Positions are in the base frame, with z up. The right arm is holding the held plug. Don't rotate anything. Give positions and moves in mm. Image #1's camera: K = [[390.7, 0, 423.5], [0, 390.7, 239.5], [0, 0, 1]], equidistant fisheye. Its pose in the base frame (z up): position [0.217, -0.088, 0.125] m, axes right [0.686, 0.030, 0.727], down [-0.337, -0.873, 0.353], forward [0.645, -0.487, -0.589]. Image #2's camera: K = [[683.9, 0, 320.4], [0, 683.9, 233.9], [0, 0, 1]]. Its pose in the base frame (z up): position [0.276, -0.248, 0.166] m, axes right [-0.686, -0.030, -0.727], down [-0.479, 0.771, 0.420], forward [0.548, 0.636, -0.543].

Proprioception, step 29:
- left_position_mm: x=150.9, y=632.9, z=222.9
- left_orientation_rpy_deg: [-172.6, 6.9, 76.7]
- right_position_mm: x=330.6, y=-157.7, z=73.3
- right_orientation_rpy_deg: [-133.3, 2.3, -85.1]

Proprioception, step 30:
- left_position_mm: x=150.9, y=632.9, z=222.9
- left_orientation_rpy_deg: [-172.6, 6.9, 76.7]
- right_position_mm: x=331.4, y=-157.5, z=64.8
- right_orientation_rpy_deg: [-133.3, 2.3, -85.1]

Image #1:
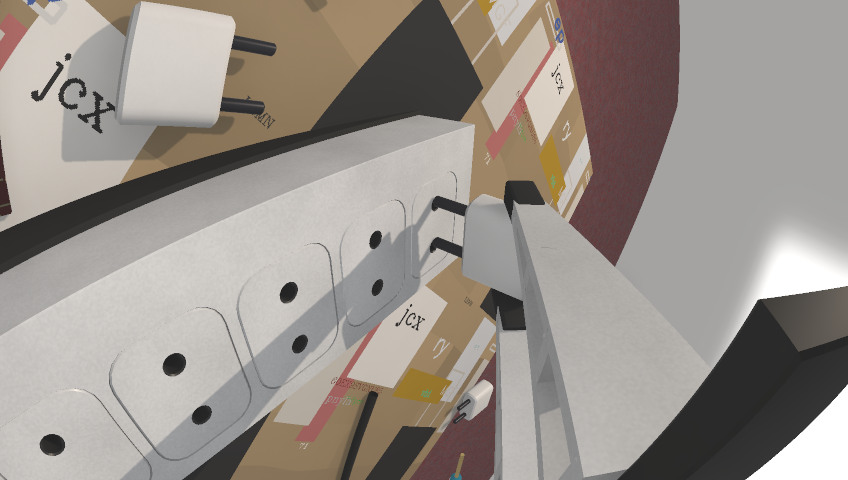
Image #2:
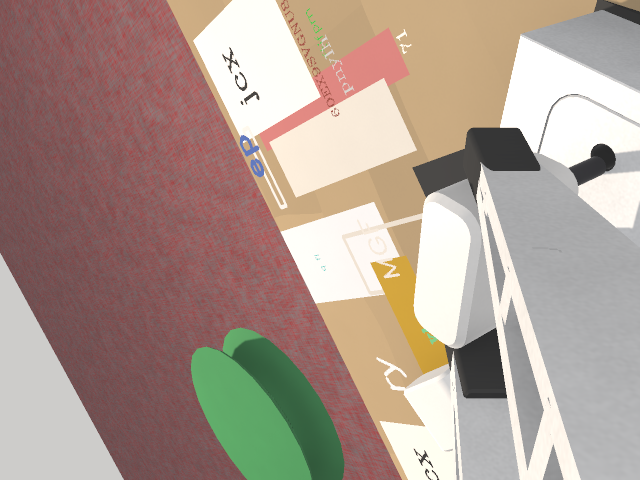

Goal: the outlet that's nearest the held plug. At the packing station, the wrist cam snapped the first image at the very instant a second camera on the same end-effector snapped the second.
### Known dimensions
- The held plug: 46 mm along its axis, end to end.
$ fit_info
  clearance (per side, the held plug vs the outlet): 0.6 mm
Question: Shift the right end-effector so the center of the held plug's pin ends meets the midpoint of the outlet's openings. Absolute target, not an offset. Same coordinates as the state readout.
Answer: x=331.9, y=-159.5, z=64.2
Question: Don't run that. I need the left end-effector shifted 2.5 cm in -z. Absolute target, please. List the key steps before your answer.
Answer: Now at x=150.9, y=632.9, z=222.9
Move by x=0.0, y=0.0, z=-25.0
x: 150.9 + 0.0 = 150.9
y: 632.9 + 0.0 = 632.9
z: 222.9 - 25.0 = 197.9
So: x=150.9, y=632.9, z=197.9
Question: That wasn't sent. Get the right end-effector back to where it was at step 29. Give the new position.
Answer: x=330.6, y=-157.7, z=73.3
